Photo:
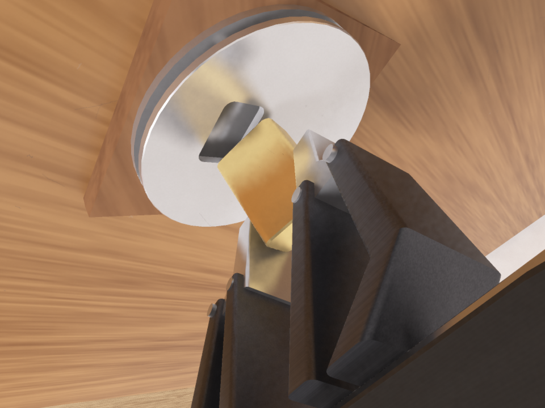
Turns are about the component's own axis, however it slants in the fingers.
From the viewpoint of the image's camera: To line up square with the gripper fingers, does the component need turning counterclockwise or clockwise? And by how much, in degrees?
22 degrees counterclockwise
